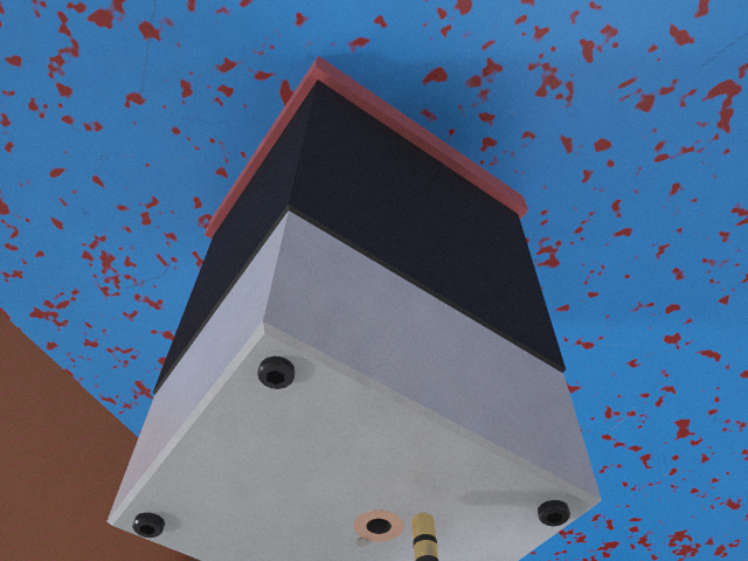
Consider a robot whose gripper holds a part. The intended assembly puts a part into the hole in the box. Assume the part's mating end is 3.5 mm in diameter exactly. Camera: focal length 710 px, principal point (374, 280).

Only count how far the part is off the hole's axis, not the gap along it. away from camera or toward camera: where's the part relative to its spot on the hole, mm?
toward camera, 7 mm
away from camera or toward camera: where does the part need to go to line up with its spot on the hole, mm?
away from camera, 7 mm
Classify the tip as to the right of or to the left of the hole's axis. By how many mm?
Right, 7 mm
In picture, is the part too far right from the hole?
Yes
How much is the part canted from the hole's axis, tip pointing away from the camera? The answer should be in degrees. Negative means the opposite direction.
0
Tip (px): (422, 517)
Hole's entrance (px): (378, 526)
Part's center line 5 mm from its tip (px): (425, 546)
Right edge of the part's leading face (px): (430, 517)
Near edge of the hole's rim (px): (378, 518)
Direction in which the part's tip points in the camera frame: [-0.02, -0.57, 0.82]
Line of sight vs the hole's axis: 54 deg
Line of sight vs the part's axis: 53 deg
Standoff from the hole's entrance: 3 mm
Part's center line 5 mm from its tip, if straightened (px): (424, 546)
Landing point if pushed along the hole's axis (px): (421, 499)
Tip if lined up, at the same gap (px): (378, 544)
